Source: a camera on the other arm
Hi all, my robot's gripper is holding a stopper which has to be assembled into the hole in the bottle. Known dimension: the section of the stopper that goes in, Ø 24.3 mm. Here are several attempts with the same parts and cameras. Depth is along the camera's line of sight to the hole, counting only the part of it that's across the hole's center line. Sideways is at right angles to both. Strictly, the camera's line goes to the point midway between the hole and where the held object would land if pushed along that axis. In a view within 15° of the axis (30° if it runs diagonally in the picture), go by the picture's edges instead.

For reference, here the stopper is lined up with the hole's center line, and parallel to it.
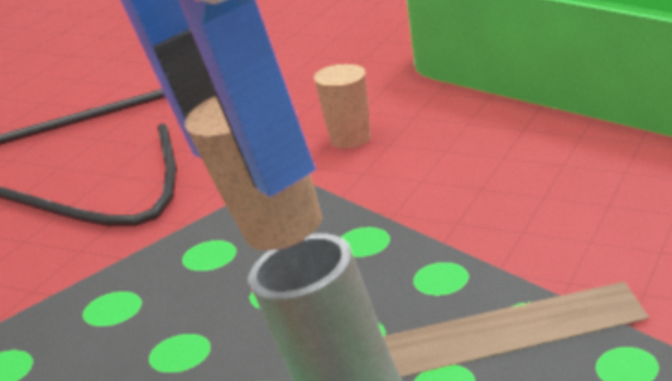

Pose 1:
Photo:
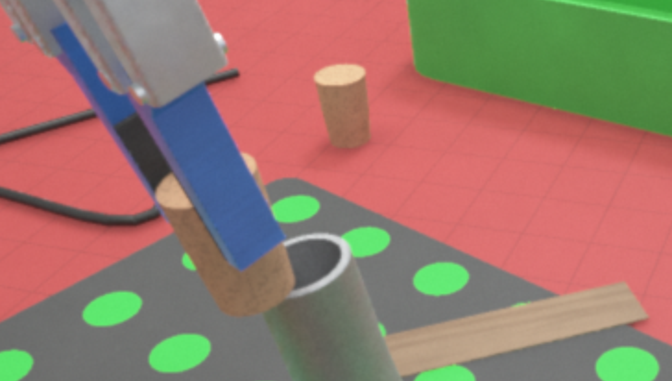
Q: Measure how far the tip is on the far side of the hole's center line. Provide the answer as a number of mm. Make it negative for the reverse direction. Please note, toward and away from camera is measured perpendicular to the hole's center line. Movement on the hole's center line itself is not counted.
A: -5
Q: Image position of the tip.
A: x=256, y=291
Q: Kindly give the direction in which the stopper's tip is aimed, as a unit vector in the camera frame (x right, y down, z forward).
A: [0.18, 0.78, 0.59]

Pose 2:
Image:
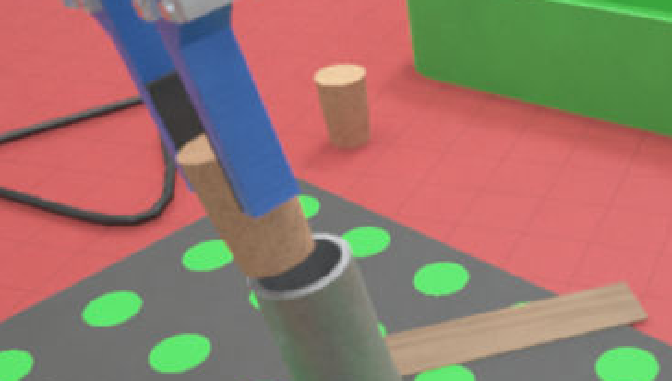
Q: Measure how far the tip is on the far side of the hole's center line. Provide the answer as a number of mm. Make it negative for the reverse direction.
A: 3
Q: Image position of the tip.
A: x=278, y=256
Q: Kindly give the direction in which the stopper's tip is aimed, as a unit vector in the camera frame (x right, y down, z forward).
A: [0.26, 0.83, 0.50]
